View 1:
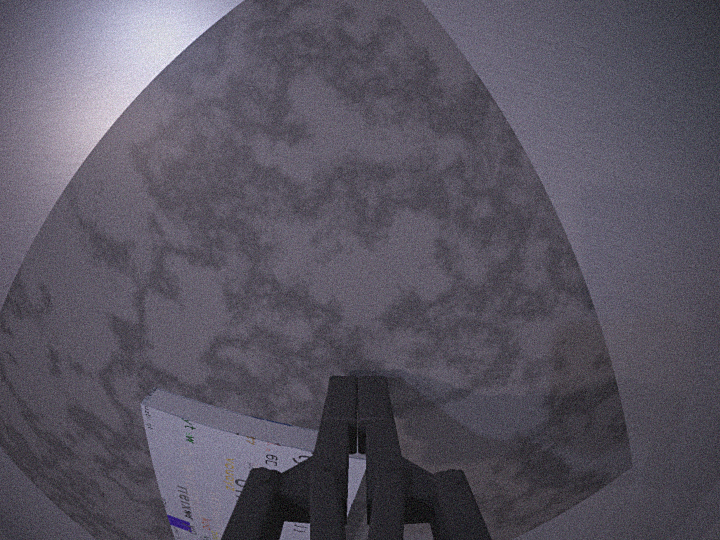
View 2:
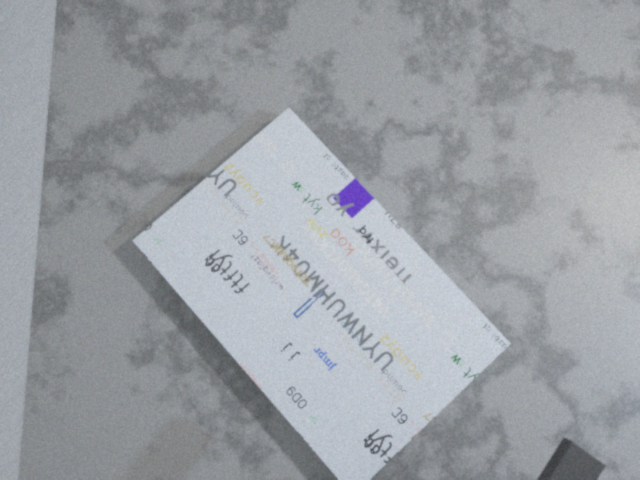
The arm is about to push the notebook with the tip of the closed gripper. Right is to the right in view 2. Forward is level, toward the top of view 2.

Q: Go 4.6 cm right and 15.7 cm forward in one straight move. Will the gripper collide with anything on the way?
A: Yes
